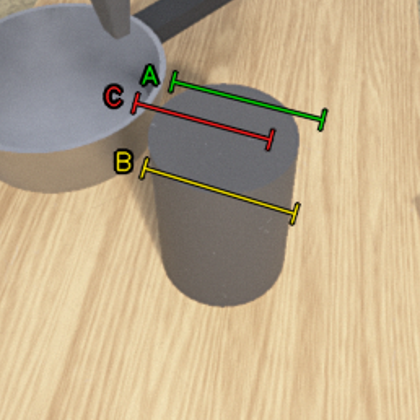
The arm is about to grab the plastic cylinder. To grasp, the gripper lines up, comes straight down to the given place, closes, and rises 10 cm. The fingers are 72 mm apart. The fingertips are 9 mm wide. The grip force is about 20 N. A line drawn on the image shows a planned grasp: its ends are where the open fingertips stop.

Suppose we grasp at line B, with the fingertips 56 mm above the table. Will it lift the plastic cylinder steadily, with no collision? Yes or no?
Yes
